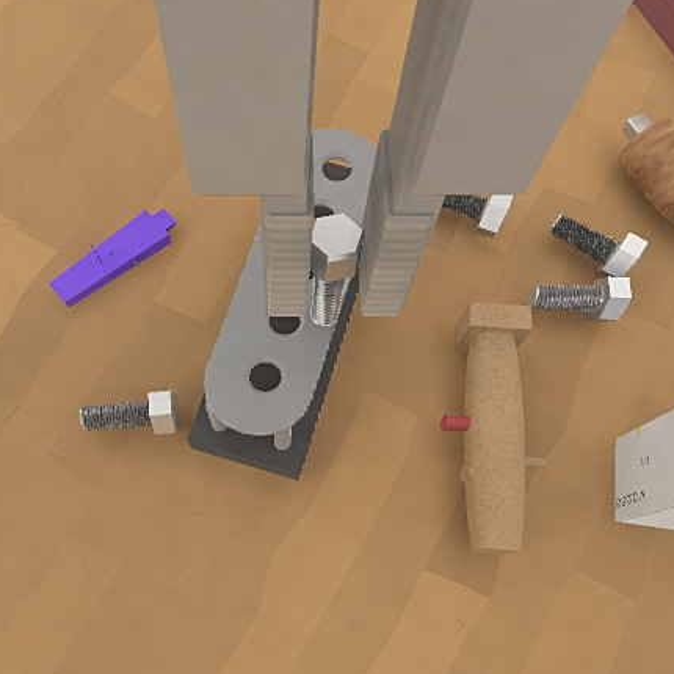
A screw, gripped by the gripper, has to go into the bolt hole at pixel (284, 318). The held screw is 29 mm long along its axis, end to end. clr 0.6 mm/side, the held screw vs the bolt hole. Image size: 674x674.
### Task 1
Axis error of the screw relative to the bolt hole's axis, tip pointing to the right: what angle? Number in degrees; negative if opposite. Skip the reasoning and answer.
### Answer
0.3
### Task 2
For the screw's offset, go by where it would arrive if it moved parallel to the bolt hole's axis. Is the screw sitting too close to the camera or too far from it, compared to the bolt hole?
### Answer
Too far
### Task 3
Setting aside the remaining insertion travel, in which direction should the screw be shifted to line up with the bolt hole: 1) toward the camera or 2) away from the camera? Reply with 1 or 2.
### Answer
1
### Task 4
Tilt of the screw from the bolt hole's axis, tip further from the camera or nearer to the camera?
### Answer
nearer
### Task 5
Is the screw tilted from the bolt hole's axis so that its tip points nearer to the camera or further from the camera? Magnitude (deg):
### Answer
2.6 degrees nearer
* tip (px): (324, 315)
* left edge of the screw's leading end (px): (311, 314)
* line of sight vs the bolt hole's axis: 33.3 degrees
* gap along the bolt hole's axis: 0.3 mm
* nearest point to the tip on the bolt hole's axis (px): (284, 318)
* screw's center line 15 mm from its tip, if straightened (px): (330, 280)
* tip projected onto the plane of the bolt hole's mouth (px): (324, 315)
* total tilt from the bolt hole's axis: 2.7 degrees
